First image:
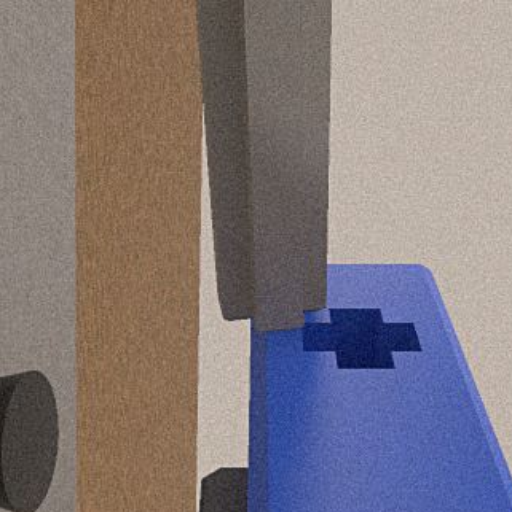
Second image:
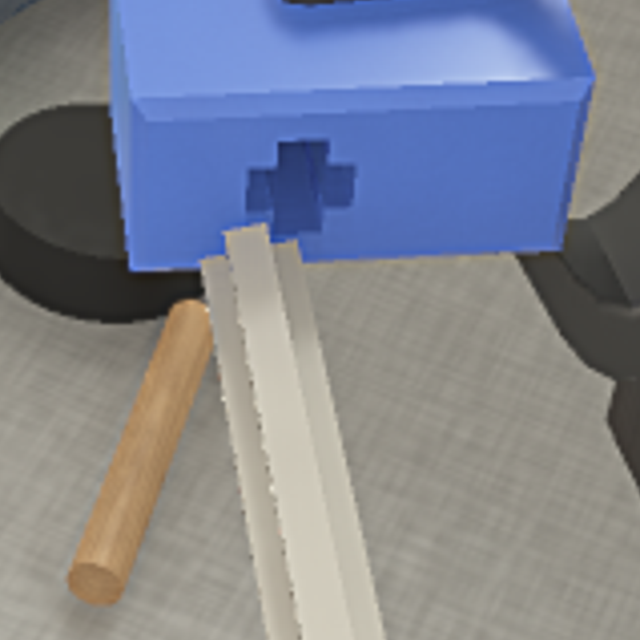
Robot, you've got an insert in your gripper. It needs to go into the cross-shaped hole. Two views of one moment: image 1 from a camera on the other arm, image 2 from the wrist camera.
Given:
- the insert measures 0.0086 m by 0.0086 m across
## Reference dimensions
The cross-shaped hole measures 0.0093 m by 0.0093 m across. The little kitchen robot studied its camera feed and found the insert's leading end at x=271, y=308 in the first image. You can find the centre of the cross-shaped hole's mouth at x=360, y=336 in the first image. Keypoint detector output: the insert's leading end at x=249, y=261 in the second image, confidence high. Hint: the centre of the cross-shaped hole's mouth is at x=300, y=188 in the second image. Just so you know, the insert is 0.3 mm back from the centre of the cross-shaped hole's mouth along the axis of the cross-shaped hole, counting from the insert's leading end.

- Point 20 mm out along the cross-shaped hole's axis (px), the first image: x=382, y=76
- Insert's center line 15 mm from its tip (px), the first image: x=266, y=130
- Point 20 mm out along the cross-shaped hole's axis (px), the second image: x=331, y=341
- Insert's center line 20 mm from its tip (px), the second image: x=281, y=421
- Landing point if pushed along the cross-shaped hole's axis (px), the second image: x=249, y=259
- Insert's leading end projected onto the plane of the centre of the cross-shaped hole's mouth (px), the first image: x=271, y=311

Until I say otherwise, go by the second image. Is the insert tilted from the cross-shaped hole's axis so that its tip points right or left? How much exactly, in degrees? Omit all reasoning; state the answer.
Left, 0.8°

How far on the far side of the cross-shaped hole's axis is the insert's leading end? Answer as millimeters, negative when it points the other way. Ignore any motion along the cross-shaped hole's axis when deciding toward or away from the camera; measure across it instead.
+6.0

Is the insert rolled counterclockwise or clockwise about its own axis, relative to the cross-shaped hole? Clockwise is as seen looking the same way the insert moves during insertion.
Counterclockwise

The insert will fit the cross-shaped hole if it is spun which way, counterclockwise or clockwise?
clockwise

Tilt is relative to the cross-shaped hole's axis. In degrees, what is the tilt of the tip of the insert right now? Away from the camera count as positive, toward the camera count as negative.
-2.2°

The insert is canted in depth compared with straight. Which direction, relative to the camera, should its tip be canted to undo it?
Away from the camera

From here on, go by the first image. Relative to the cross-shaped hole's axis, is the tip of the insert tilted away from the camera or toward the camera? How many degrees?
Away, 1.4°
